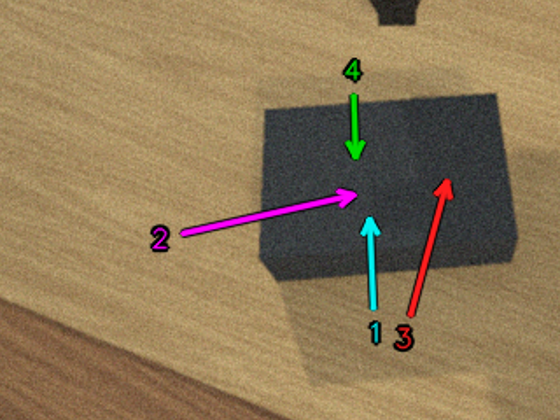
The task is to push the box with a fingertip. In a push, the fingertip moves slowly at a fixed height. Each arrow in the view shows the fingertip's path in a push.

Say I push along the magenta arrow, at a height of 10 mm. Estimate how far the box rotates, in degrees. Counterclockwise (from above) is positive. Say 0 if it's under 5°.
0
